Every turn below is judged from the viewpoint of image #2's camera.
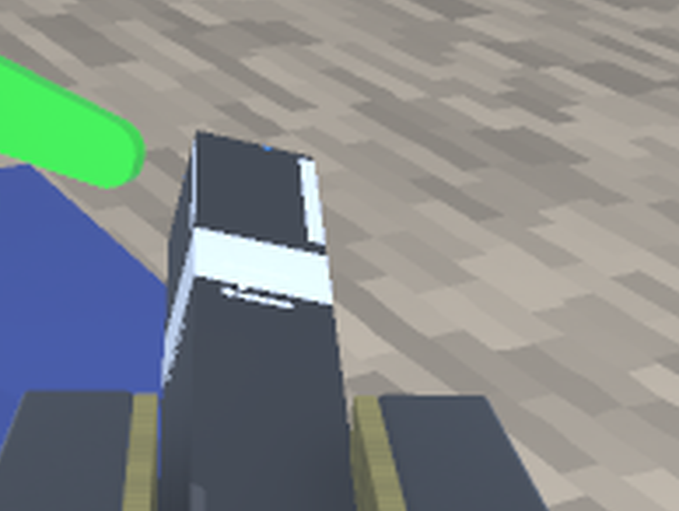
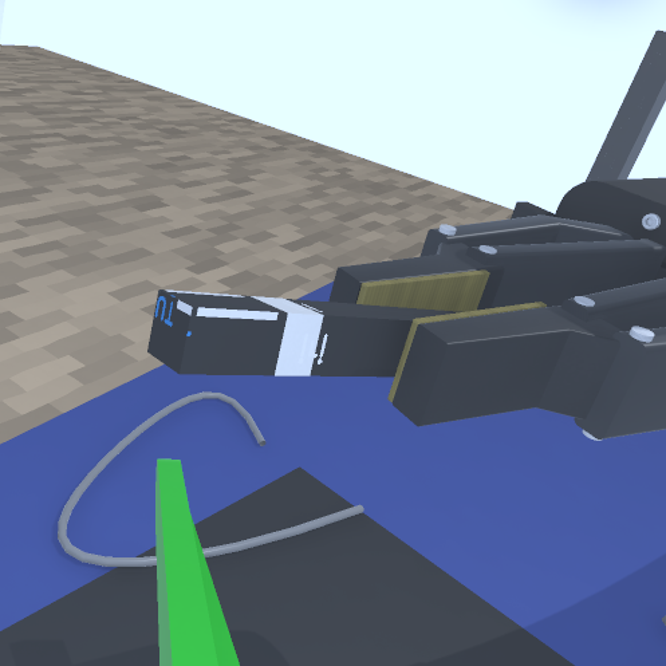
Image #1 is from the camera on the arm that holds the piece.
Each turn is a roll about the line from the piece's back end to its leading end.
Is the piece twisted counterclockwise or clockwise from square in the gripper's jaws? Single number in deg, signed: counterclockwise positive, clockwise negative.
13

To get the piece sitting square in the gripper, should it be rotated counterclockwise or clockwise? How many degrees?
13° clockwise
